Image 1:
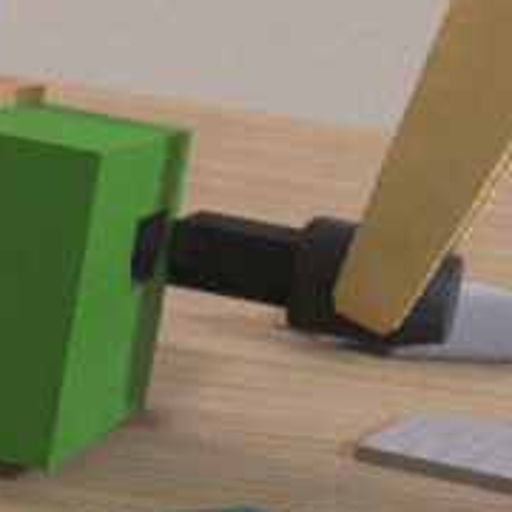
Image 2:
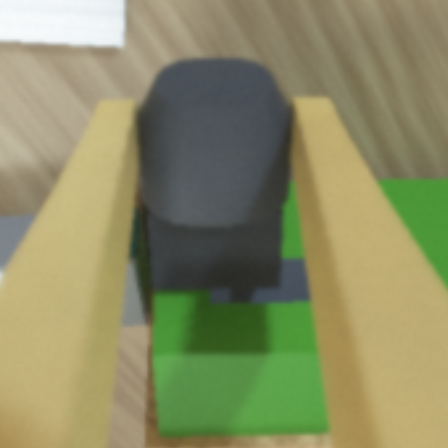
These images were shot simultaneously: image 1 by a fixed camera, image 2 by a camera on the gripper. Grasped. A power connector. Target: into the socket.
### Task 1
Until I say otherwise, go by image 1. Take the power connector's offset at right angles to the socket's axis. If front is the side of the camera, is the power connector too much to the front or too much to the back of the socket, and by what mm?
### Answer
Too much to the back, 8.7 mm.
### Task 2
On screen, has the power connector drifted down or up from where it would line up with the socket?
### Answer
Up
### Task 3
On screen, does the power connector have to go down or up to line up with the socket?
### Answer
Down
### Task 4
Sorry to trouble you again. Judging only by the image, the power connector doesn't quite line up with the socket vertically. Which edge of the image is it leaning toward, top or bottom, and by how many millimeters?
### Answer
Top, 1.1 mm
